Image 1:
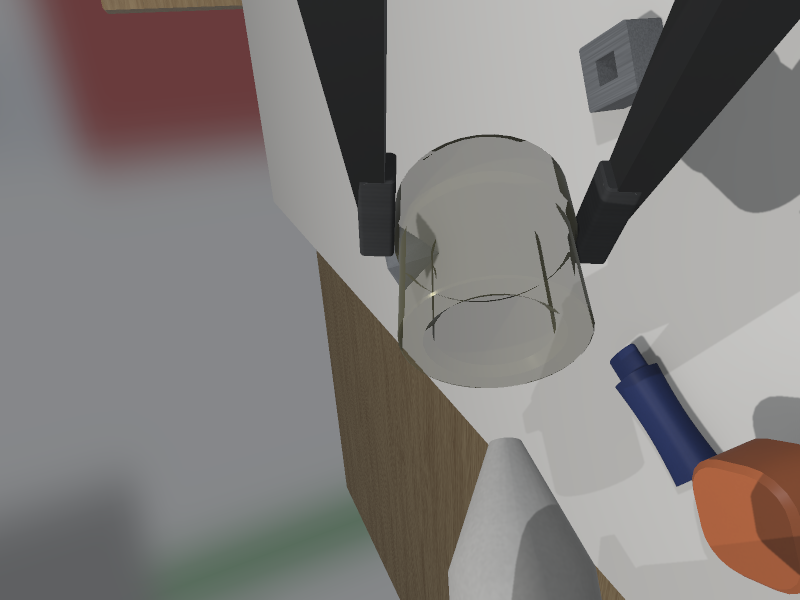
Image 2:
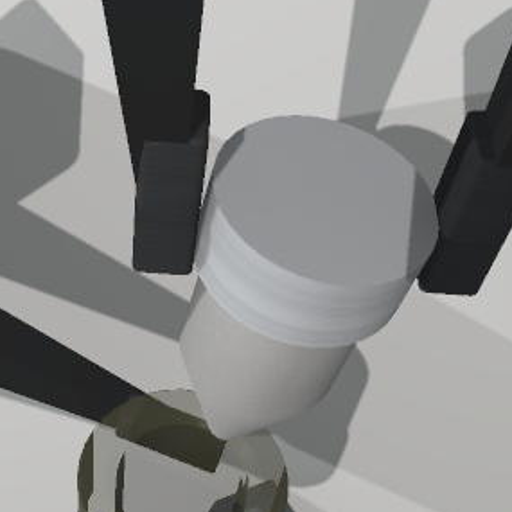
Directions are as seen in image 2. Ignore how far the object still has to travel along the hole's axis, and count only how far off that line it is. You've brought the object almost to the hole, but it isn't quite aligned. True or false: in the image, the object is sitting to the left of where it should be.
False

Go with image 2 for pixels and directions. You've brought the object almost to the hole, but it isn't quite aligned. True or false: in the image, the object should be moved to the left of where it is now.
True

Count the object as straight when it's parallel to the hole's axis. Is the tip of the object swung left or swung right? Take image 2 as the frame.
It's swung left.

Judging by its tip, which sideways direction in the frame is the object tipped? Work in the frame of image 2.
Left
